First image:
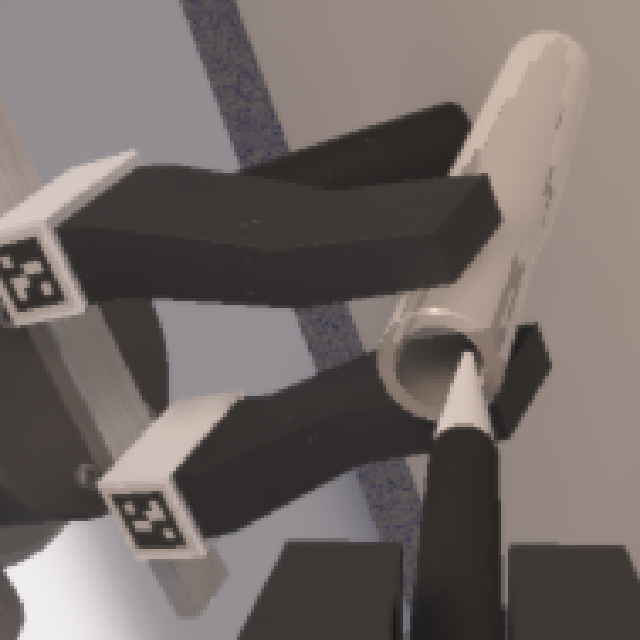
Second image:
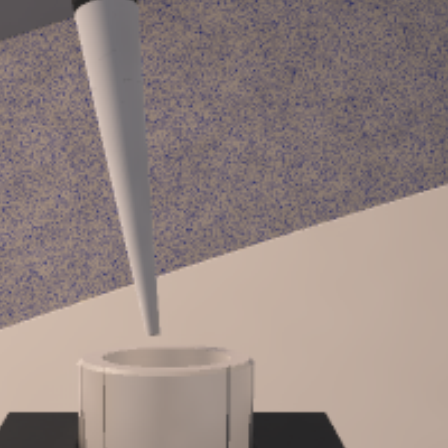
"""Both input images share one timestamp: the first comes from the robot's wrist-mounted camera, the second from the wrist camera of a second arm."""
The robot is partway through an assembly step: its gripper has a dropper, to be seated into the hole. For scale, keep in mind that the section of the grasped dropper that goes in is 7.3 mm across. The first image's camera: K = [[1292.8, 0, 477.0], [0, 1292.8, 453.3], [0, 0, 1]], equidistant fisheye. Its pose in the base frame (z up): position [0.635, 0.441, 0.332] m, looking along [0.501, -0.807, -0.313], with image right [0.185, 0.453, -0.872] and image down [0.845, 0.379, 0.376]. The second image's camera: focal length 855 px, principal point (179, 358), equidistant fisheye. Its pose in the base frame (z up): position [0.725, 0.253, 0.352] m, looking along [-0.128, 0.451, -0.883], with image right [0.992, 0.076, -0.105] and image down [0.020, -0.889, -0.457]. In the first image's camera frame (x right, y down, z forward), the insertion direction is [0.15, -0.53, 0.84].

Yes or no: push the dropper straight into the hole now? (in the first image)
No. Swing the dropper's rear end 4° left and 14° to the far side, pivoting on its leading end. Shift the dropper 3.2 mm left and 4.0 mm to the far side. Then push it straight in.

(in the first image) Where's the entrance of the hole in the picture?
(439, 367)

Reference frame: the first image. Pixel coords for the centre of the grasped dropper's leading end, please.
(467, 356)

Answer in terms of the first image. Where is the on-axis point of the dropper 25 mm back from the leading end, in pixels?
(465, 417)

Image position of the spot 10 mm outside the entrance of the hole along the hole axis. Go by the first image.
(426, 403)

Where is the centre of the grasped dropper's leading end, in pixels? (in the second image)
(153, 335)

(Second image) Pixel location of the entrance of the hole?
(166, 356)

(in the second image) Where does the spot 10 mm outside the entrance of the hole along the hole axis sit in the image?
(165, 256)

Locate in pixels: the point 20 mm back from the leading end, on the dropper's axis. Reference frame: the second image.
(126, 153)

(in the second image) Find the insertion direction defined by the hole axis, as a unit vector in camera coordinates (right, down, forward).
[0.00, 0.99, 0.15]

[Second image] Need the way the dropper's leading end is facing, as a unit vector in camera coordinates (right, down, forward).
[0.15, 0.99, -0.04]

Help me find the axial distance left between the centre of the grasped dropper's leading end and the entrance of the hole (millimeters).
1.5

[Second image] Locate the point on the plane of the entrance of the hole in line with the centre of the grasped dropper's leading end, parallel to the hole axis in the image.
(153, 349)

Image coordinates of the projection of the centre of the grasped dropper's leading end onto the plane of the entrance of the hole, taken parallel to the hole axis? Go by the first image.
(469, 351)

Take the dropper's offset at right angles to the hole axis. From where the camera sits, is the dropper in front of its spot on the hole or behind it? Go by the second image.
behind

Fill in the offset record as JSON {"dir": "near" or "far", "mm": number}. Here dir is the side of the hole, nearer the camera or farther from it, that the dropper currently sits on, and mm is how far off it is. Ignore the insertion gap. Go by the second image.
{"dir": "far", "mm": 4.9}
